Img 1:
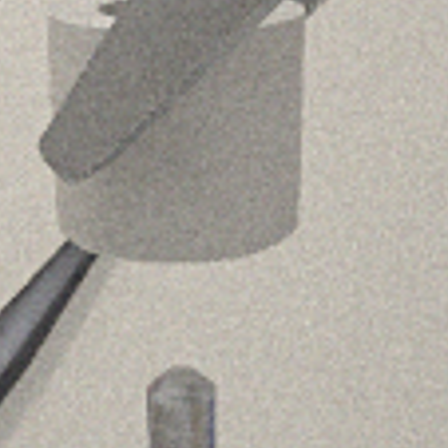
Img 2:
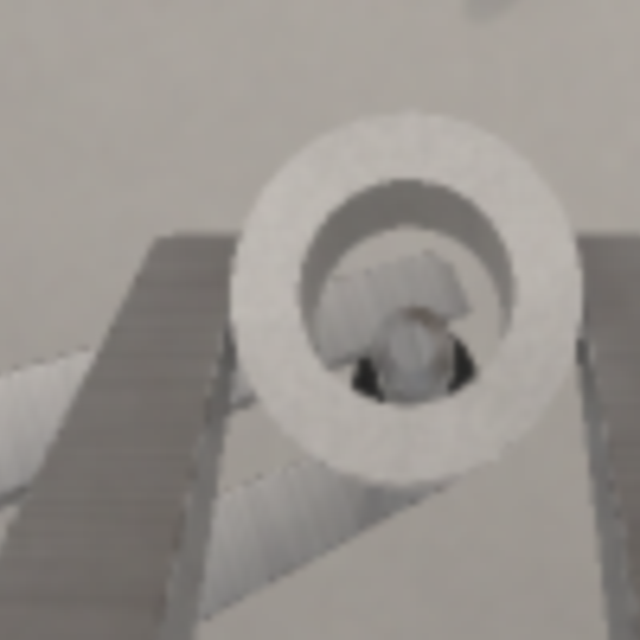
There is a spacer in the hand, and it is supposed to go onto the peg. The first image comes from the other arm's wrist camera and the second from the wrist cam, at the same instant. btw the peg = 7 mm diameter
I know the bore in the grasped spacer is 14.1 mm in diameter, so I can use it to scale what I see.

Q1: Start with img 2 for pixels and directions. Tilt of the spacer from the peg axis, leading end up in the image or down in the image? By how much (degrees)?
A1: 0 degrees

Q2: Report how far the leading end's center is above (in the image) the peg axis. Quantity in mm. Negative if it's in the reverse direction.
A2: 0.1

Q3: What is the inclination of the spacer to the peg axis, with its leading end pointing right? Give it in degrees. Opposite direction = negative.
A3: 0

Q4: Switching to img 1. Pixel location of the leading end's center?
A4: [178, 218]

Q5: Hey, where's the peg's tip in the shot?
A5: [181, 375]

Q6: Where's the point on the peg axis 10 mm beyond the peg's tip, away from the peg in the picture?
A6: [180, 284]

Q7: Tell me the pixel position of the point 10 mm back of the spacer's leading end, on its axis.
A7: [177, 117]

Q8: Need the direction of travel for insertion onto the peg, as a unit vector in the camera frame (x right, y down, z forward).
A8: [0.00, 0.94, 0.33]

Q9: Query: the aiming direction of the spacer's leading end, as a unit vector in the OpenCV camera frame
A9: [0.00, 0.94, 0.33]

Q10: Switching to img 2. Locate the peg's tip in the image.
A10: [412, 347]

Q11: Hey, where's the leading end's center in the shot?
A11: [409, 323]

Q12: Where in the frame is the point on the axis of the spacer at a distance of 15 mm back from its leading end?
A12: [407, 299]

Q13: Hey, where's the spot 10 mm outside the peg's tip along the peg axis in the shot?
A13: [411, 334]

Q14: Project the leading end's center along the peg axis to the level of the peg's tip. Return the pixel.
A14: [411, 346]

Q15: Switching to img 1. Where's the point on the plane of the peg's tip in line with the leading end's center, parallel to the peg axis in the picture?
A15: [180, 375]
